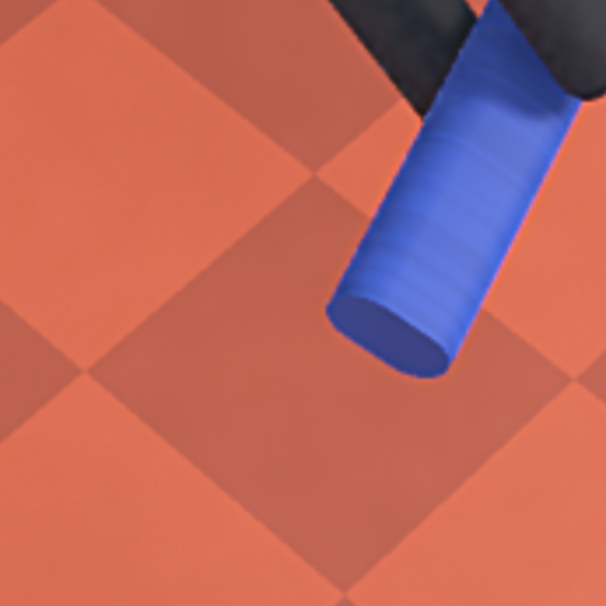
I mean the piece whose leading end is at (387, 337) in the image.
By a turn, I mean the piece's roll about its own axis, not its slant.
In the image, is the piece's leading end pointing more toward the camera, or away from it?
toward
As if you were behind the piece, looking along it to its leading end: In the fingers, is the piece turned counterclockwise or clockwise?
clockwise
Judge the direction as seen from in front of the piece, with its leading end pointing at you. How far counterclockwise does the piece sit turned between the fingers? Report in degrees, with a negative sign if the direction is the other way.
24
